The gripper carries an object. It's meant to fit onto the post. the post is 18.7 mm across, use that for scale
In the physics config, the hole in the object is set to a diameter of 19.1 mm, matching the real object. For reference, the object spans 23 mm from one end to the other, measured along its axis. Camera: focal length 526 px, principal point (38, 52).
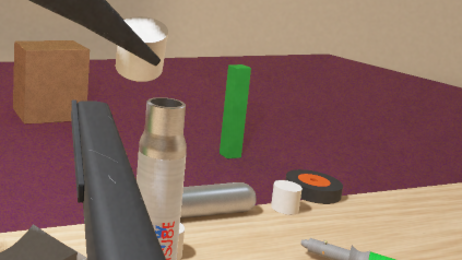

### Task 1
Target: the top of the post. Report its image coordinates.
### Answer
(166, 102)
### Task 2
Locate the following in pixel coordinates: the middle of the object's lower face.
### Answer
(138, 67)
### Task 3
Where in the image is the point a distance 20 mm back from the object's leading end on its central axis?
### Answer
(142, 34)
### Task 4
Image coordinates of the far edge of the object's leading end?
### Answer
(140, 54)
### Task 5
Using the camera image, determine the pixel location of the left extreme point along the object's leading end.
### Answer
(115, 64)
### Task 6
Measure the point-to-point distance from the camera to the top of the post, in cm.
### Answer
26.7 cm
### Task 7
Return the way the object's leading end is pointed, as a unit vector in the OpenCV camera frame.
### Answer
[0.01, 0.82, 0.57]
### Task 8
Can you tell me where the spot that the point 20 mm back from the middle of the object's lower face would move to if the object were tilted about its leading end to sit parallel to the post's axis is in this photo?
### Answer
(141, 28)
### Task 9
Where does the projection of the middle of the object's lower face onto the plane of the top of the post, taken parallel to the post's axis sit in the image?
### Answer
(136, 95)
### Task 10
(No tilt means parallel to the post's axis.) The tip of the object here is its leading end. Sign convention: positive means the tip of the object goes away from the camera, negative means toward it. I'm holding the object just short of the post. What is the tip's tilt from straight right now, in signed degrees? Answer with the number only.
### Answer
24
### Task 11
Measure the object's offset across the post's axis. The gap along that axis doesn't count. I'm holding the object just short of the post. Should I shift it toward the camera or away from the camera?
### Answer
I should shift it toward the camera.
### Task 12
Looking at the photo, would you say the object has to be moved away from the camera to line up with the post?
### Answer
No
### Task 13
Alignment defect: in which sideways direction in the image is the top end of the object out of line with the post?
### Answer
Right
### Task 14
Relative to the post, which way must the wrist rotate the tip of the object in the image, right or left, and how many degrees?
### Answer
Right, 3 degrees
